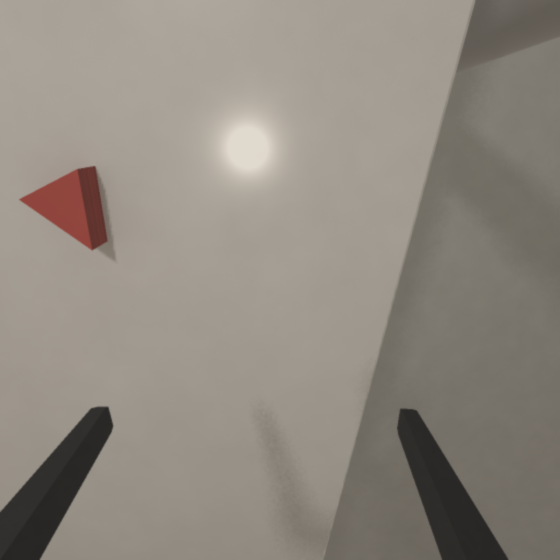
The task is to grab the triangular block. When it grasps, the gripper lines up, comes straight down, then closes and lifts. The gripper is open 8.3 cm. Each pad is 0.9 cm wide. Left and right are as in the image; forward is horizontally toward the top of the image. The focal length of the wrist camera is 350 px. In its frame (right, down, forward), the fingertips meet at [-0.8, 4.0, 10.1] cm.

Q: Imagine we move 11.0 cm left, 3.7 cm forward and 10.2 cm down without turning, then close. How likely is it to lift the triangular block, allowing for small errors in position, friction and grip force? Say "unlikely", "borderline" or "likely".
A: unlikely

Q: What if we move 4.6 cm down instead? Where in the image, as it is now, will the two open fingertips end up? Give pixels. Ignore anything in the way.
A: [162, 333] and [365, 333]

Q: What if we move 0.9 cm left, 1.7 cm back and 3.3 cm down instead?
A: [134, 387] and [345, 388]

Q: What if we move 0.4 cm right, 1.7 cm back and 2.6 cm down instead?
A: [160, 401] and [381, 402]
